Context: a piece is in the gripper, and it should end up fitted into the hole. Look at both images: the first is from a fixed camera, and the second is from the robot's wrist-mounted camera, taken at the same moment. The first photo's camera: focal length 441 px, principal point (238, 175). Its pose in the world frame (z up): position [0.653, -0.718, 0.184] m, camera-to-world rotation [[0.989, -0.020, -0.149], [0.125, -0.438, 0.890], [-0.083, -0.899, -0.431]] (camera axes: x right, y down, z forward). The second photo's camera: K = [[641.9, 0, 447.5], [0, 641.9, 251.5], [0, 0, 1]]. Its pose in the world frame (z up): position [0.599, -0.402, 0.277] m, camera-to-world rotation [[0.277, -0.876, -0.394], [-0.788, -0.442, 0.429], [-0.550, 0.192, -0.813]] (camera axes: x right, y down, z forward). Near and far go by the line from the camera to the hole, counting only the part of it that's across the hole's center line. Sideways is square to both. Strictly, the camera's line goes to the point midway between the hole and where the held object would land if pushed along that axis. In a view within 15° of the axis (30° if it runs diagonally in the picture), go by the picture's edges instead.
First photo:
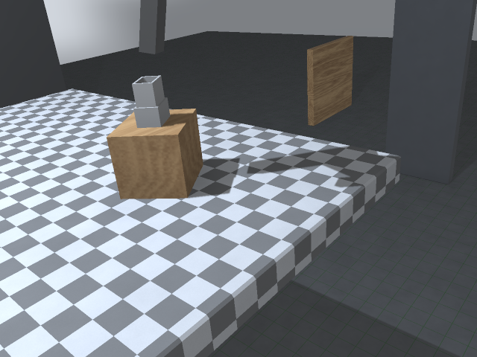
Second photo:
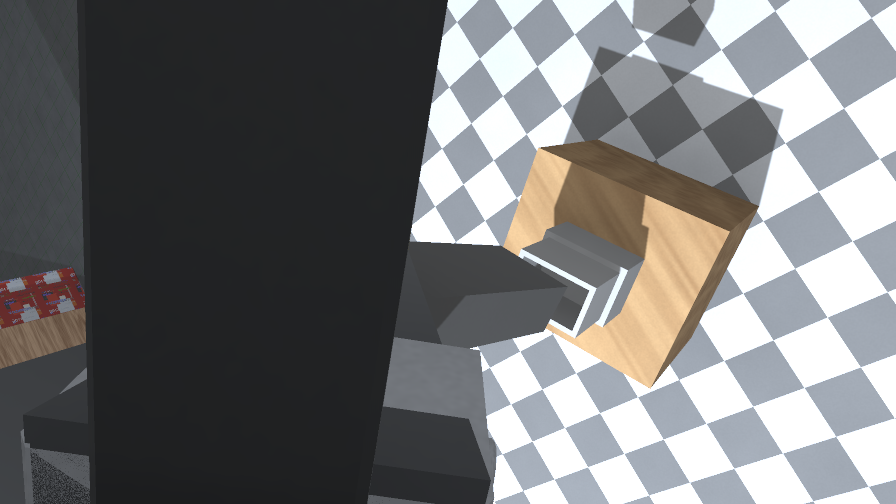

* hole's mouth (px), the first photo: (146, 79)
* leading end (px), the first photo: (151, 51)
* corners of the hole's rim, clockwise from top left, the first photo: (134, 83), (143, 76), (158, 76), (150, 82)
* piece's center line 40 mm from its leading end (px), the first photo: (153, 1)
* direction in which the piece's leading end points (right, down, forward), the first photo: [-0.12, 0.91, 0.40]
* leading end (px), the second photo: (521, 287)
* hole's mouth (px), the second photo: (547, 293)
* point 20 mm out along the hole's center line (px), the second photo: (518, 310)
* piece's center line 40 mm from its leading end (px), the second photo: (444, 293)
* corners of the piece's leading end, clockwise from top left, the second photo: (500, 245), (567, 286), (543, 331), (479, 288)
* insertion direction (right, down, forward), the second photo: [0.55, -0.19, 0.81]
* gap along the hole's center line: 23.9 mm
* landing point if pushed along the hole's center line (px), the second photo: (557, 269)
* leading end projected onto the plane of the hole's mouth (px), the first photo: (156, 79)
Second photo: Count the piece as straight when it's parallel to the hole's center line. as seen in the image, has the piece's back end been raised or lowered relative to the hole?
it's been raised.
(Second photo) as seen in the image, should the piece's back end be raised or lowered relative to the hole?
it should be lowered.
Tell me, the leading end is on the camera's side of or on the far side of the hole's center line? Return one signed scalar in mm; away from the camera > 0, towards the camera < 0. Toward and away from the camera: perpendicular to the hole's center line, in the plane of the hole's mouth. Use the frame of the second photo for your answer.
-7.0
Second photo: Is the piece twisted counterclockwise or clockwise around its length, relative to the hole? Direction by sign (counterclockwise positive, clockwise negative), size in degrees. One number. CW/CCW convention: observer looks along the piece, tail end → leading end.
-2
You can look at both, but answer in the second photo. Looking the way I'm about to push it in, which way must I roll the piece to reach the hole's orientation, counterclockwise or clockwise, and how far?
Counterclockwise, 2°.
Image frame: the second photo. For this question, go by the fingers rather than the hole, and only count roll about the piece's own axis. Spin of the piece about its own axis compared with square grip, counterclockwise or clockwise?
clockwise
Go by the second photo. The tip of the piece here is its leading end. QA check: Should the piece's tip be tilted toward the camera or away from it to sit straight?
The tip should be tilted 7° toward the camera.
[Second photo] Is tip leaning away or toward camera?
away
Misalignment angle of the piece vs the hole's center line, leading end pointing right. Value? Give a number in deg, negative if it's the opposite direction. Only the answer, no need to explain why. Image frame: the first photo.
-12
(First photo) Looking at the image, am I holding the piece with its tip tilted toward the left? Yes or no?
Yes
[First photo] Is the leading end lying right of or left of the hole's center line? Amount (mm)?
right, 8.1 mm
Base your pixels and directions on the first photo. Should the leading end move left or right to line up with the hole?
left
